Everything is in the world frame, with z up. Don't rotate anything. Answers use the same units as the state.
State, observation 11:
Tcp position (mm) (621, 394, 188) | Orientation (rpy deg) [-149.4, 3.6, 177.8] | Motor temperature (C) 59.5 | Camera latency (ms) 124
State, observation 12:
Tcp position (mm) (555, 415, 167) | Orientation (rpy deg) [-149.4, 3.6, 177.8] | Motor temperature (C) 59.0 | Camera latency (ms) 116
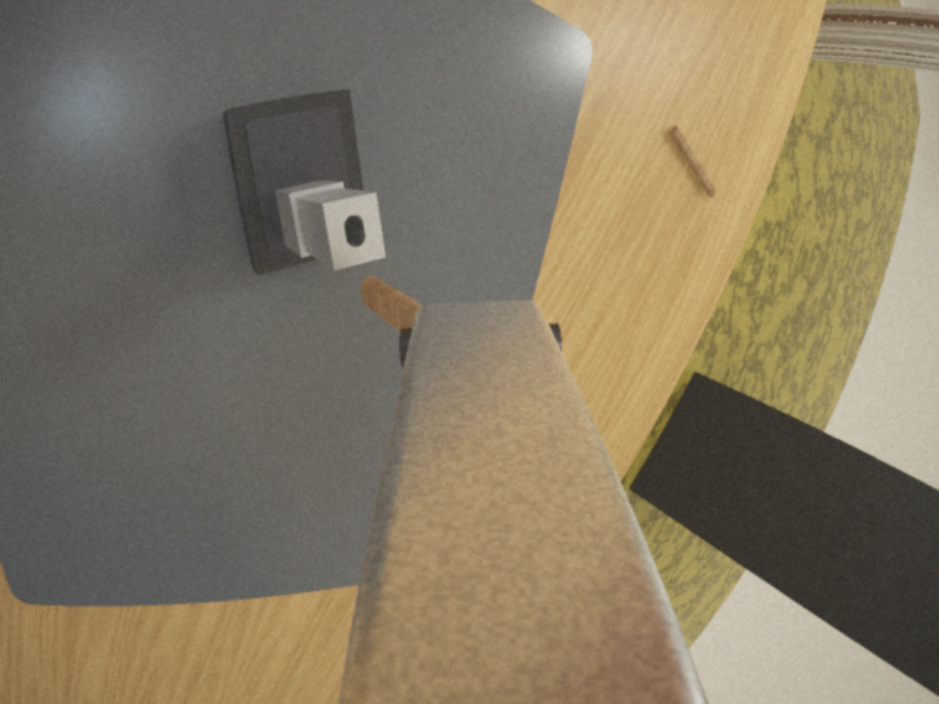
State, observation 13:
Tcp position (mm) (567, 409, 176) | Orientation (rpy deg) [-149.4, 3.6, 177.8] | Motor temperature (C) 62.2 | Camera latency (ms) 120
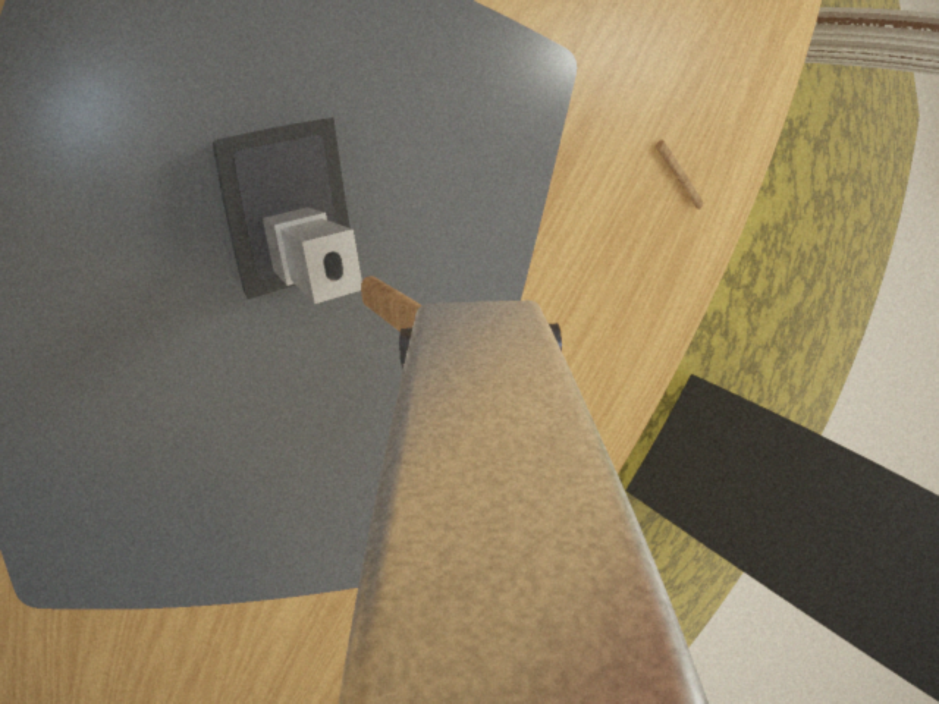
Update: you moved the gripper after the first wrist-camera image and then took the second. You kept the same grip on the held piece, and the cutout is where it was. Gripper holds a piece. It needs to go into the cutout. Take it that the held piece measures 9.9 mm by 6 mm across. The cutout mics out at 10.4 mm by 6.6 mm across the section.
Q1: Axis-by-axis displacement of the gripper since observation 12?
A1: (12, -6, 9)
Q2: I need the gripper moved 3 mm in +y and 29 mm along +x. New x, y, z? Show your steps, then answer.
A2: Now at (567, 409, 176)
Move by (29, 3, 0)
x: 567 + 29 = 596
y: 409 + 3 = 412
z: 176 + 0 = 176
=> (596, 412, 176)
